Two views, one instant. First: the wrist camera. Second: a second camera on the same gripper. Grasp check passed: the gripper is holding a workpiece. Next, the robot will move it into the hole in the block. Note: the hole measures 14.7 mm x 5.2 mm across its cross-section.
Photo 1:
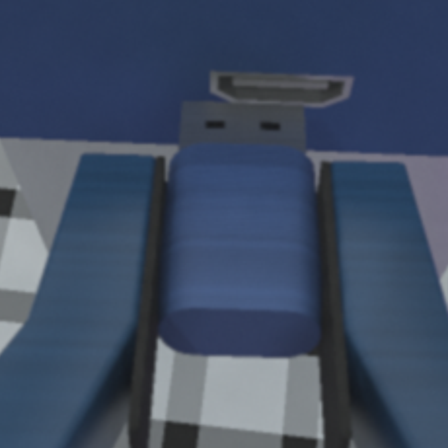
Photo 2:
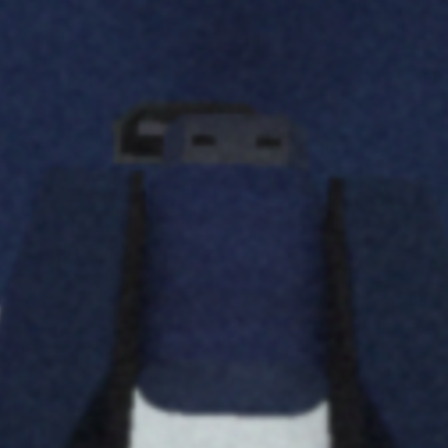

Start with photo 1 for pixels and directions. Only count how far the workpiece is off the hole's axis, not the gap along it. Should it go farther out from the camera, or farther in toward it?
Farther in toward the camera, 1.4 mm.
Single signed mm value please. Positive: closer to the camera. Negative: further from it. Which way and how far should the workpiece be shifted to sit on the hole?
1.4
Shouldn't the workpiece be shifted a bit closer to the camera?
Yes
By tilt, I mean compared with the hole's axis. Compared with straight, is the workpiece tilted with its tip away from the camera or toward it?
It's tilted with its tip away from the camera.
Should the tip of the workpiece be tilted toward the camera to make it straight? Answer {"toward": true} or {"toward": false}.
{"toward": true}
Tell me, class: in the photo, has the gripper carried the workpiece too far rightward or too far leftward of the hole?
It has carried it too far leftward.
